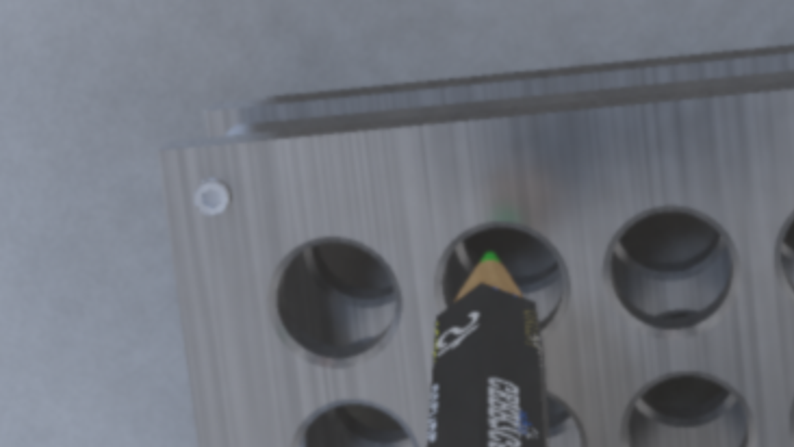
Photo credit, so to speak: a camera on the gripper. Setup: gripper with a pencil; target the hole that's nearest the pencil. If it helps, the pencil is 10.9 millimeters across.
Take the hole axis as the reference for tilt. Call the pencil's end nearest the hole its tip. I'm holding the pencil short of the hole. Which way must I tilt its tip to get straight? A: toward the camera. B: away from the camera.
B
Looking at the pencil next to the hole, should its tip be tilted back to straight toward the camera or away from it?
Its tip should be tilted back away from the camera.
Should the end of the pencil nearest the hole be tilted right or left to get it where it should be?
right
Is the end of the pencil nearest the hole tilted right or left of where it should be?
left
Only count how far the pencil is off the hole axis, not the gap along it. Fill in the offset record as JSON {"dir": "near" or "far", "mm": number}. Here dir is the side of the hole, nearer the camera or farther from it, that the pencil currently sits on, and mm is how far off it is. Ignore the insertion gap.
{"dir": "near", "mm": 4.7}
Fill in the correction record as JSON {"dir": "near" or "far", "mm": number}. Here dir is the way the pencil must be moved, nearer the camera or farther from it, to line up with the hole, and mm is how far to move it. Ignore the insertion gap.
{"dir": "far", "mm": 4.7}
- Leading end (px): [490, 257]
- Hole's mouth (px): [501, 288]
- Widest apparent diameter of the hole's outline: 122 px
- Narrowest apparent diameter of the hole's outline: 117 px
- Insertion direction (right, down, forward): [0.08, -0.16, 0.98]
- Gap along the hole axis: 6.3 mm
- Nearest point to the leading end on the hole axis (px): [497, 304]
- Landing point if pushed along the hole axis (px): [494, 242]
